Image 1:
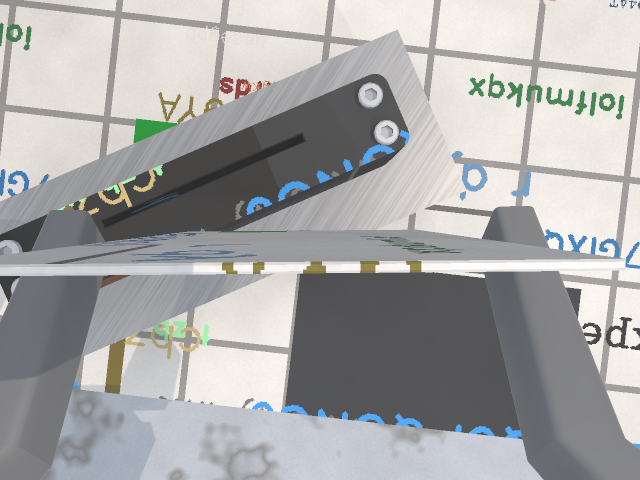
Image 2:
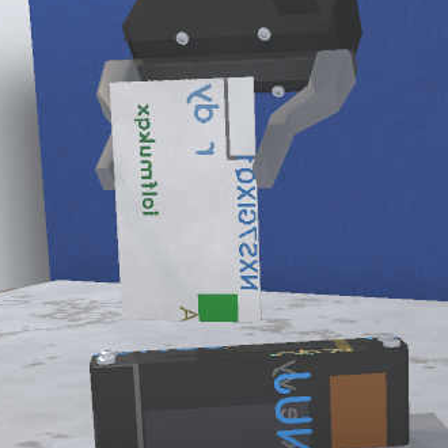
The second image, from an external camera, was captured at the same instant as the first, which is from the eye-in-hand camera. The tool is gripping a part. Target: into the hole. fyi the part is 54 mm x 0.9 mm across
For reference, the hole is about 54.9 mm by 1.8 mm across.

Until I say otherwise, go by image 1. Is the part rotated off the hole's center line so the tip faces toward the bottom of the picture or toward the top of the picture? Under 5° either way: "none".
none
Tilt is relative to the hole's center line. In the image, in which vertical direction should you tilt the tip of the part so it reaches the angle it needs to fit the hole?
Down
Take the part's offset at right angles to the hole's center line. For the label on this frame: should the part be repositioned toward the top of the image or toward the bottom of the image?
Top
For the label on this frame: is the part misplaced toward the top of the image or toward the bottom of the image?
Bottom
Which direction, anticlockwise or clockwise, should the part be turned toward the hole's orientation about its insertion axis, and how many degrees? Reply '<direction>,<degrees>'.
anticlockwise,23
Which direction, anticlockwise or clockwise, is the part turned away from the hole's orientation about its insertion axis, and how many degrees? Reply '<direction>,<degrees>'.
clockwise,23
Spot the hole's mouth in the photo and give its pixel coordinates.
(203, 180)
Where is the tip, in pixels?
(302, 232)
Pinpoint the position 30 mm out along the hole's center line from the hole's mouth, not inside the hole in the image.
(170, 166)
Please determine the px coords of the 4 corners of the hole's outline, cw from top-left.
(103, 219), (299, 134), (302, 141), (106, 226)
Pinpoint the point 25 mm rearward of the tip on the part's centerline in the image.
(299, 236)
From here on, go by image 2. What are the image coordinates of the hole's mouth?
(244, 352)
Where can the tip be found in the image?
(190, 321)
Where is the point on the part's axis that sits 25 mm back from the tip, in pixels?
(187, 252)
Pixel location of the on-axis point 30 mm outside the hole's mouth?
(241, 266)
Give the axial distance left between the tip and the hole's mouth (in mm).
8
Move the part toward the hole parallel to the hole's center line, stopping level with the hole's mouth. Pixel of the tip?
(191, 342)
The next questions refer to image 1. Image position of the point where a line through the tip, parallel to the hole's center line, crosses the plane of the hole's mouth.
(303, 232)
